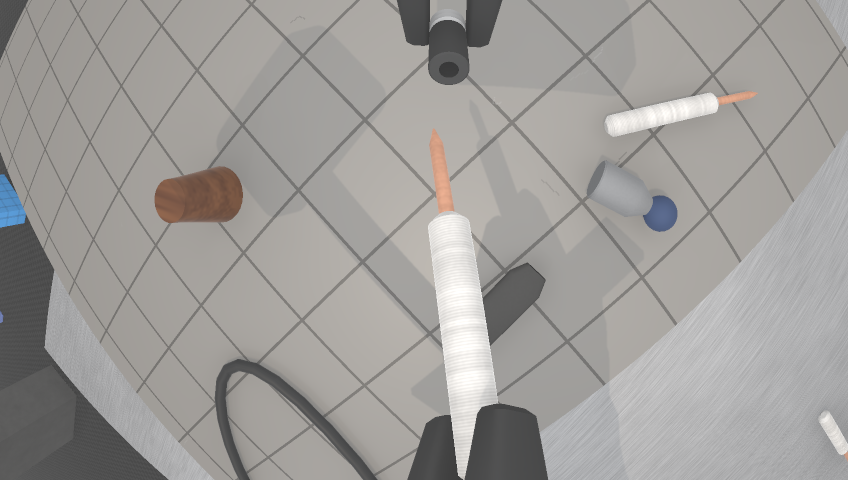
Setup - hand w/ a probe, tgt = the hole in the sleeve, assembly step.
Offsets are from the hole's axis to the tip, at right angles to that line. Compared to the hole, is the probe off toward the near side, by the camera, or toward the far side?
Toward the far side, 5.3 mm.
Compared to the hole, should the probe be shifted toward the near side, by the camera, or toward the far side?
Toward the near side, 5.3 mm.
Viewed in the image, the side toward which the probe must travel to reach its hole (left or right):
Right
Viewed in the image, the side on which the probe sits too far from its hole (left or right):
Left
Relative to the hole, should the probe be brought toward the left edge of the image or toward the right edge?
It should be brought toward the right edge.
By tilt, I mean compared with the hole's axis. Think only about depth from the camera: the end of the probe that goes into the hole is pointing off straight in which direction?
Toward the camera
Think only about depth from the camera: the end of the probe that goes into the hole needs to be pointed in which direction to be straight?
Away from the camera
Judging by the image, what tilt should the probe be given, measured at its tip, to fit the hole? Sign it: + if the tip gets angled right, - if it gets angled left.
7°
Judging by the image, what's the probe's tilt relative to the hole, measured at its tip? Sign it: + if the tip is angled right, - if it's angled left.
-7°
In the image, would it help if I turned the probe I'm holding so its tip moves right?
Yes
